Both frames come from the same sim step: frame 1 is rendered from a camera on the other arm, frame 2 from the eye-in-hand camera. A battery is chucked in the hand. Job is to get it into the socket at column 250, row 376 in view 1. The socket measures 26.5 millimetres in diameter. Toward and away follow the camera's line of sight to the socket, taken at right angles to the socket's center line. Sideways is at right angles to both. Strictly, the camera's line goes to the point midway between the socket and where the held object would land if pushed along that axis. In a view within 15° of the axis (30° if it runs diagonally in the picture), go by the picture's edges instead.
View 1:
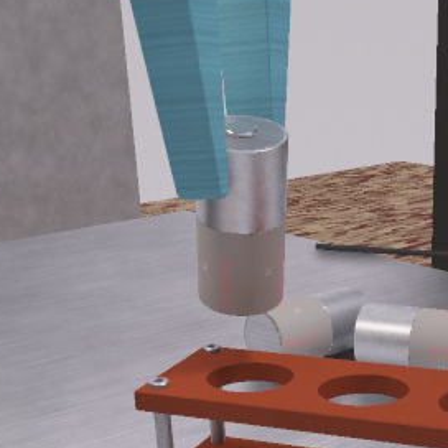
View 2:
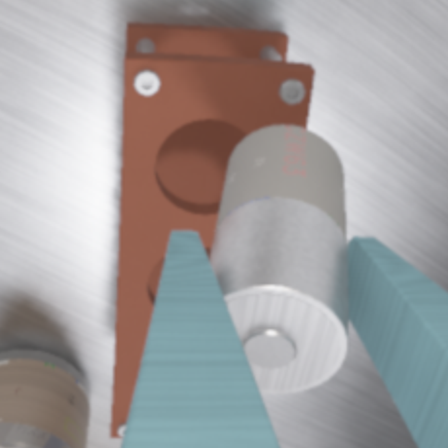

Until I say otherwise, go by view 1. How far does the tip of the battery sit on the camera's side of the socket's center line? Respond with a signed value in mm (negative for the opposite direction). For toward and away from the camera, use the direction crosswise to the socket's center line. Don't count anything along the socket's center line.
-17.4
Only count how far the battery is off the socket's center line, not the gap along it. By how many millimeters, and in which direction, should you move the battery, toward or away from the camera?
17.4 mm toward the camera
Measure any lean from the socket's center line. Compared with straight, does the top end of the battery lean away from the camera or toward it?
toward
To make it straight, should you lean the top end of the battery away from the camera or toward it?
away
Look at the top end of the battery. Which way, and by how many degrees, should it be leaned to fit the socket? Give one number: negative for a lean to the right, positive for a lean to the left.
+3°
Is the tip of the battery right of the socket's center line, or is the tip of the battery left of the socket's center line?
left
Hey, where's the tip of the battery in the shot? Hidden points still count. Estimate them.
(240, 295)
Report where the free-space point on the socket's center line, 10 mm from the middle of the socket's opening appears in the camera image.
(248, 344)
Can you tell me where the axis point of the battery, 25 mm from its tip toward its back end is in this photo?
(241, 218)
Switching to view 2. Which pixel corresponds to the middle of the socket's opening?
(207, 168)
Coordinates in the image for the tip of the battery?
(286, 175)
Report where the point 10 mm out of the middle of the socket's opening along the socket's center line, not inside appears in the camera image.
(211, 186)
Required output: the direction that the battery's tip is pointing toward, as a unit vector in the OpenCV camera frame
[0.30, -0.66, 0.69]
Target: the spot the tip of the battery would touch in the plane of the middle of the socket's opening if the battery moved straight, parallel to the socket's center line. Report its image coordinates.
(270, 139)
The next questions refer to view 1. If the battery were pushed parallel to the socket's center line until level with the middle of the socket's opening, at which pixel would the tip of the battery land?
(244, 358)
